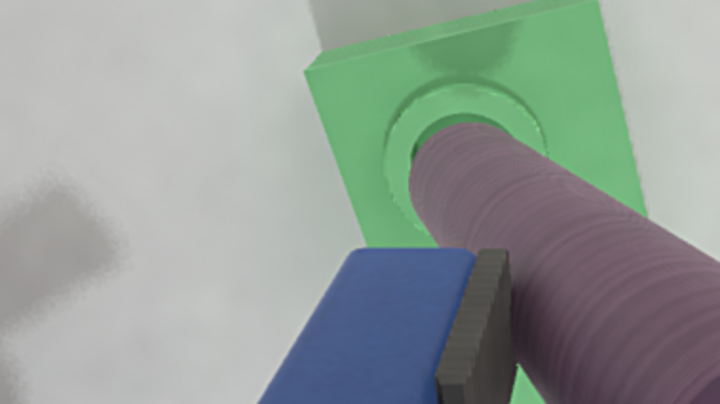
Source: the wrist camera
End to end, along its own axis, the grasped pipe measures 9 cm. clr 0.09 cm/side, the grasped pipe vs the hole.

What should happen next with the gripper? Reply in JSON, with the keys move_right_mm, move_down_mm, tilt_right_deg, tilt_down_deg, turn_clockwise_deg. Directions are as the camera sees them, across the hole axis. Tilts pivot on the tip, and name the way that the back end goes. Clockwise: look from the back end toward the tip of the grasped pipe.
{"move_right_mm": -1.8, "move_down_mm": 6.0, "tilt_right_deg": -13, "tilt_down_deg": 5, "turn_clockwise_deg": 0}
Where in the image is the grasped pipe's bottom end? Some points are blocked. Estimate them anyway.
(471, 184)
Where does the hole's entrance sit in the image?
(467, 169)
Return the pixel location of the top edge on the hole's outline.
(462, 113)
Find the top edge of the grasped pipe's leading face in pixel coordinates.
(465, 122)
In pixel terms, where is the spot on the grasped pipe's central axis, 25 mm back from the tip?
(514, 224)
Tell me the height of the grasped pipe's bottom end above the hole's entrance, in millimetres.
29.6 mm
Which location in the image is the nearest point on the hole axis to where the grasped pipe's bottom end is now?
(461, 227)
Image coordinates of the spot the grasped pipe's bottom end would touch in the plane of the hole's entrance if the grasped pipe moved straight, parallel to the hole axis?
(475, 132)
